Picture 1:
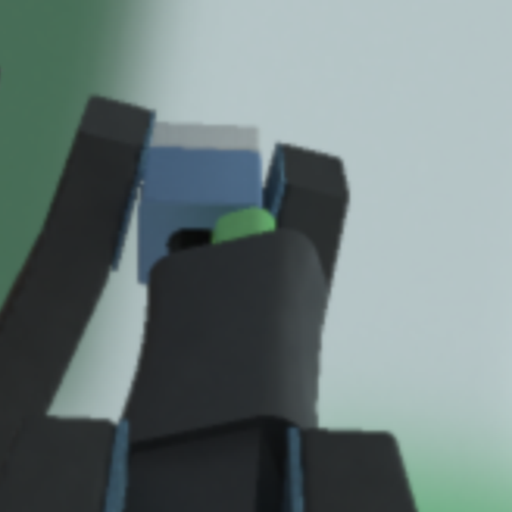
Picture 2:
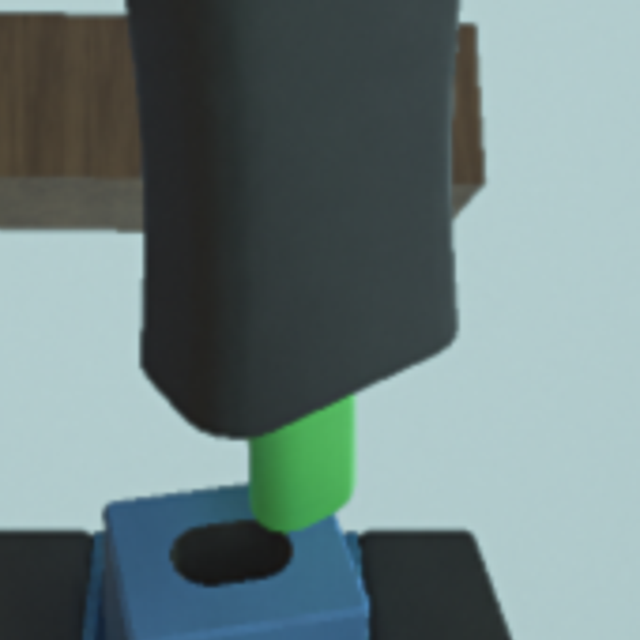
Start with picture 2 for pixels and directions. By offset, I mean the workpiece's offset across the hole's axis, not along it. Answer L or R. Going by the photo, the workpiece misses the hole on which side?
R
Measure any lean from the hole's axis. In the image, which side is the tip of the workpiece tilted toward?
Right
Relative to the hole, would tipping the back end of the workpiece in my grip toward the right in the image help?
Yes
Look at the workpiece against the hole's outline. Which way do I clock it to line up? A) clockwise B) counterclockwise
A
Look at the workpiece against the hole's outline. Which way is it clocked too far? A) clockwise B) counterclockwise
B
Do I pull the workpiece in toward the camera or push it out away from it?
Pull it in toward the camera, 5 mm.
